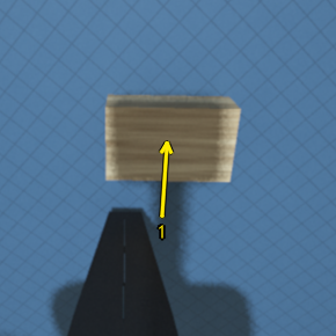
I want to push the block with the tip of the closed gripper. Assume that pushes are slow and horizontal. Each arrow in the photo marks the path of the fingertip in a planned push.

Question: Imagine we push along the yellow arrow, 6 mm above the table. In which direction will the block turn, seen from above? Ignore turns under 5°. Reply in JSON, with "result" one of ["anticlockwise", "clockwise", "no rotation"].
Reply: {"result": "no rotation"}
